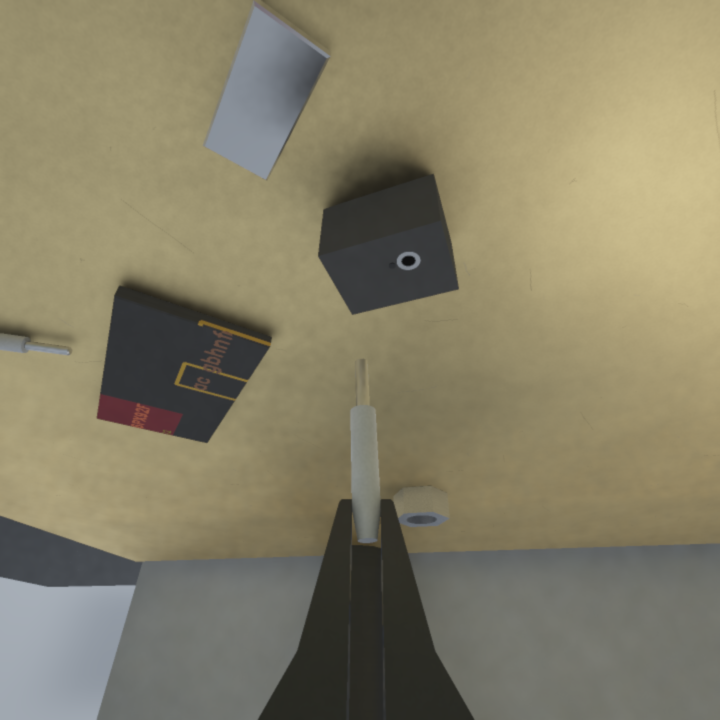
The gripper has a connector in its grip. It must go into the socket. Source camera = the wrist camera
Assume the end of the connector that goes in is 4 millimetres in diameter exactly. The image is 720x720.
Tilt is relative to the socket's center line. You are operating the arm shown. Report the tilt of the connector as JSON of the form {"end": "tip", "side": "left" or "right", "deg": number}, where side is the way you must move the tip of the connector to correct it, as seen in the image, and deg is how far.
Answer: {"end": "tip", "side": "right", "deg": 2.8}
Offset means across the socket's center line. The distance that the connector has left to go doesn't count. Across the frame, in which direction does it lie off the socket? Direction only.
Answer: left
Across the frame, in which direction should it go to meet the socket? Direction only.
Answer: right
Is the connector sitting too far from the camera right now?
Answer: Yes
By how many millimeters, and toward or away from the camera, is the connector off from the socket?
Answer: 24.4 mm away from the camera.
